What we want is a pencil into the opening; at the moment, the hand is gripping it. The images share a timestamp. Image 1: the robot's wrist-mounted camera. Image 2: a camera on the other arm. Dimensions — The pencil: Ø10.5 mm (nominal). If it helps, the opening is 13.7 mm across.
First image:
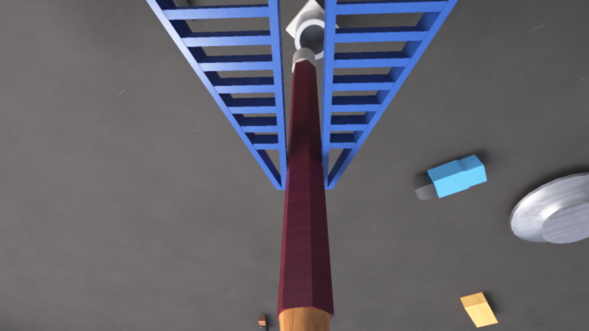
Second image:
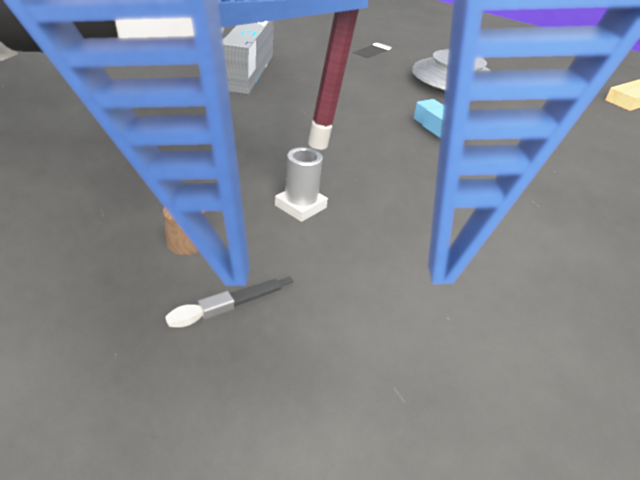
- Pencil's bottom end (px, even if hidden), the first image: [304, 58]
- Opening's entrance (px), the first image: [313, 40]
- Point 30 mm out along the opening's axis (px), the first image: [316, 58]
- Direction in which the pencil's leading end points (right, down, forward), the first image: [0.02, -0.68, 0.74]
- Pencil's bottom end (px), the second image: [317, 145]
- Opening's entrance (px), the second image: [305, 155]
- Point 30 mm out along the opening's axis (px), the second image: [309, 103]
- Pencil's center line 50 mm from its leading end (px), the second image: [337, 52]
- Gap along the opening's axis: 9 mm
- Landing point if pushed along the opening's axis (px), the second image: [315, 160]
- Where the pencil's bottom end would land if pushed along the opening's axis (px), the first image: [304, 52]

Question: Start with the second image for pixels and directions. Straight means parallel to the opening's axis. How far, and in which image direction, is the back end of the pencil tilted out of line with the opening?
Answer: 6° to the right

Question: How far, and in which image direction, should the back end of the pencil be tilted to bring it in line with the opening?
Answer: 6° to the left

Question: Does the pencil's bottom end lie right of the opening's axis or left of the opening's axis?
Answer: Right

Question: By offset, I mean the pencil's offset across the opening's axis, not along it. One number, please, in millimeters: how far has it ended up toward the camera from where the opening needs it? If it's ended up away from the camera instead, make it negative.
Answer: +4 mm

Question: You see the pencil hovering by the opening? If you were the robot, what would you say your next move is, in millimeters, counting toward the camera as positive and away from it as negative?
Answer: -4 mm

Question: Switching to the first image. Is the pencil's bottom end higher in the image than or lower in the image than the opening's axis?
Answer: Lower

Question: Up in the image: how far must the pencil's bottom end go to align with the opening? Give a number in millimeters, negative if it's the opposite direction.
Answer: 6
